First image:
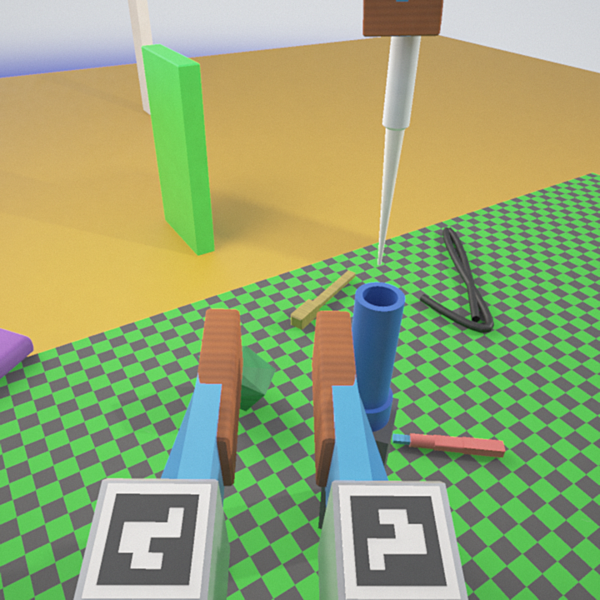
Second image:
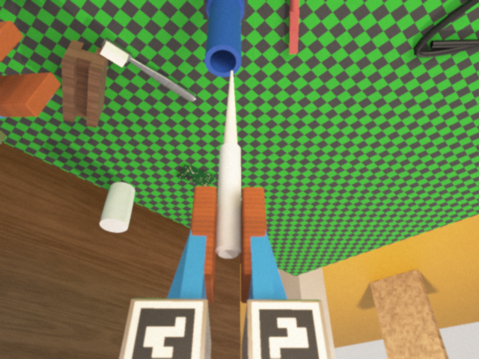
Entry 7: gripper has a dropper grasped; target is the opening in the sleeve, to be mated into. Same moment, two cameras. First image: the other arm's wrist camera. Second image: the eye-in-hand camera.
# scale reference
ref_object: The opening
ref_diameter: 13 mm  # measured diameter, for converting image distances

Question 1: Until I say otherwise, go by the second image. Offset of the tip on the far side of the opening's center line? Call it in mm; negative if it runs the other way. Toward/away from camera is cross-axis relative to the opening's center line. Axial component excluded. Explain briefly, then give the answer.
The second image: tip at x=231, y=71, opening at x=223, y=61
The first image: tip at x=379, y=264, opening at x=380, y=296
Let g be the gap along the axis, d the offset away from the second image's camera, and s the offset to the right in the second image
s ≈ 4.3 mm
In the second image it looks 4.1 mm out along the axis: 0.56 g + 0.83 d - 0.02 s = 4.1
In the first image it looks 11.2 mm out along the axis: 0.82 g - 0.03 d + 0.57 s = 11.2
Solving: g = 10.6 mm, d = -2.1 mm
Answer: -2.1
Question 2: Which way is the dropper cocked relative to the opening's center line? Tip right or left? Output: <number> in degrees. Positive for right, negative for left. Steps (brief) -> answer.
Tip at x=231, y=71
50 mm back along its center line: x=230, y=149
If it were straight, that would be at x=230, y=150
The difference has a component of 0.2 px left
At about 2.62 px/mm, that's 0.2 / 2.62 = 0.1 mm
Its tail end leans asin(0.1 / 50) = 0° that way
Answer: 0
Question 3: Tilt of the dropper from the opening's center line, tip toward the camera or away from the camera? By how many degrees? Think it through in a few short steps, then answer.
If it were straight, the dropper would be seen about 35° from end-on
It's seen about 35° from end-on
Its tail end leans 35 - 35 = 0°
Answer: 0 degrees
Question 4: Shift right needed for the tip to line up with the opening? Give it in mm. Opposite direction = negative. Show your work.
Tip at x=231, y=71, opening at x=223, y=61
Gap along the axis ≈ 10.6 mm
Pushed straight in, it lands at x=232, y=58
Its miss has a component of 8.9 px right
Scale that way ≈ 2.05 px/mm
Offset = 8.9 / 2.05 = 4.3 mm
Answer: -4.3
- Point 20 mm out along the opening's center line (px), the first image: x=386, y=248
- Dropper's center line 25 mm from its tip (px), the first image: x=386, y=200
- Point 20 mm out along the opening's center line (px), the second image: x=221, y=87
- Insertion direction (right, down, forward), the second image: [0.00, -0.79, 0.61]
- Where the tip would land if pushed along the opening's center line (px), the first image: x=376, y=288
